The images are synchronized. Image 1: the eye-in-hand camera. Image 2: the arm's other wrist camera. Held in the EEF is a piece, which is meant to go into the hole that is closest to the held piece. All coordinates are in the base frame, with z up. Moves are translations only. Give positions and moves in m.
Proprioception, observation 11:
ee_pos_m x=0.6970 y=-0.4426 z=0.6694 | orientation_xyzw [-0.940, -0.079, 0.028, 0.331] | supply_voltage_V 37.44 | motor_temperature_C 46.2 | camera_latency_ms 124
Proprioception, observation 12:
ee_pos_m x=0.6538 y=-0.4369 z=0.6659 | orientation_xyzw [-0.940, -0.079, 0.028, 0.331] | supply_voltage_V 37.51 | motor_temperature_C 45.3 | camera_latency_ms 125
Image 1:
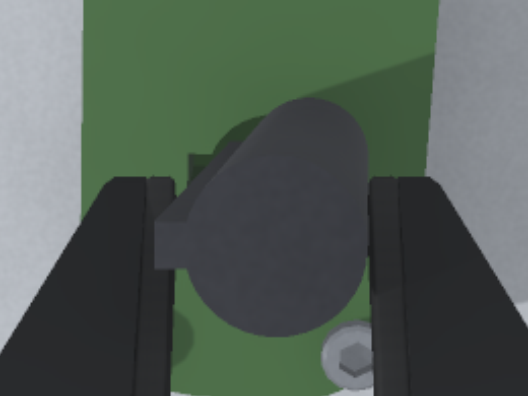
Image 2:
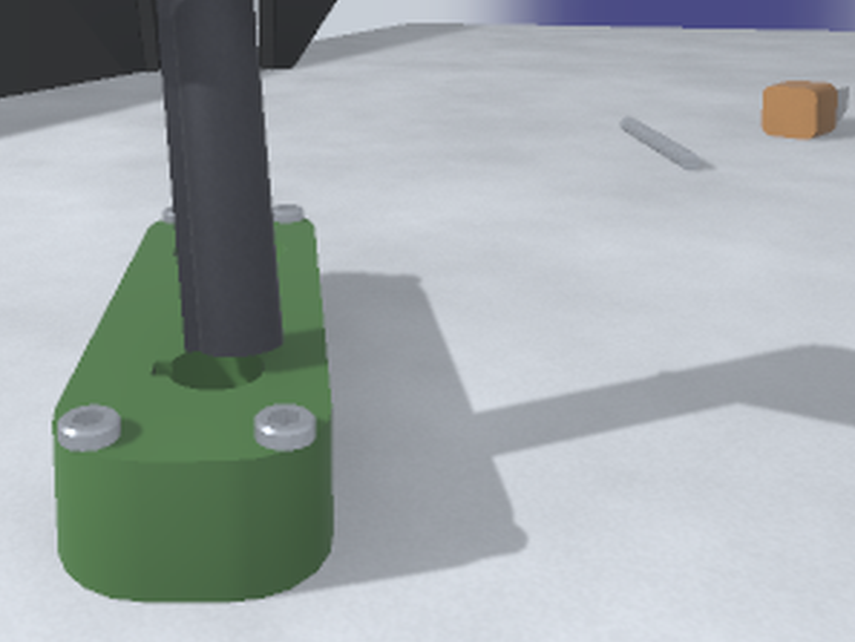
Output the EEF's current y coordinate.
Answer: -0.4369

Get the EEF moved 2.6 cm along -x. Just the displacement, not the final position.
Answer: x=-0.0260 y=0.0000 z=0.0000

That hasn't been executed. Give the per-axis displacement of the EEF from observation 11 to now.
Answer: x=-0.0432 y=0.0057 z=-0.0035
